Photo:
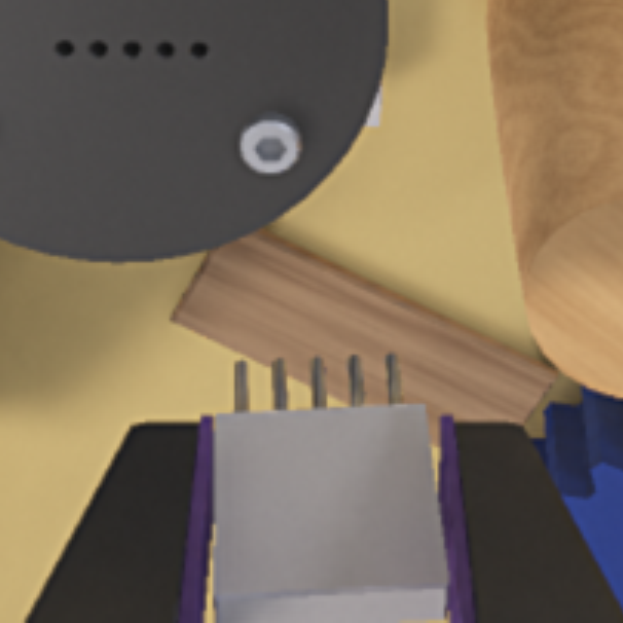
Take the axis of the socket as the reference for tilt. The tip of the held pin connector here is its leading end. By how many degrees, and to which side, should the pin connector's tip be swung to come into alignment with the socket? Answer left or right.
4 degrees, right
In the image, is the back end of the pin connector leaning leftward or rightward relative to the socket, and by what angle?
Rightward, 4°
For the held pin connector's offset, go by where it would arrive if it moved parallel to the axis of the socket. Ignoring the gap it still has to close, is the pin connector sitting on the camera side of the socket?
No
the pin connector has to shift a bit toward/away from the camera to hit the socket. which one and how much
toward, 17 mm
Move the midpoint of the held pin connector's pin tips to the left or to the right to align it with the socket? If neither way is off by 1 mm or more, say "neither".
left
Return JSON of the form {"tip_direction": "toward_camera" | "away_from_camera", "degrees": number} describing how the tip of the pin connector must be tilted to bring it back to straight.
{"tip_direction": "away_from_camera", "degrees": 8}
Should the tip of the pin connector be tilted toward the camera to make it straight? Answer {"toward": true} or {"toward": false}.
{"toward": false}
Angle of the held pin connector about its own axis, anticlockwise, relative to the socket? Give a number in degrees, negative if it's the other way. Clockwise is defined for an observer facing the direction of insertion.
1
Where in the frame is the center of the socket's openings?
(132, 50)
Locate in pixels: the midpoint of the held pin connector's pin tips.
(316, 361)
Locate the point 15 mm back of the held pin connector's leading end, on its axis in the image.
(325, 513)
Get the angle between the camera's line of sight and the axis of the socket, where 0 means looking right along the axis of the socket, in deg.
32
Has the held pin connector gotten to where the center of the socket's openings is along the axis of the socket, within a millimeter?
no
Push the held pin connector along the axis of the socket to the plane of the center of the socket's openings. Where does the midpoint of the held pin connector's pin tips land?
(318, 206)
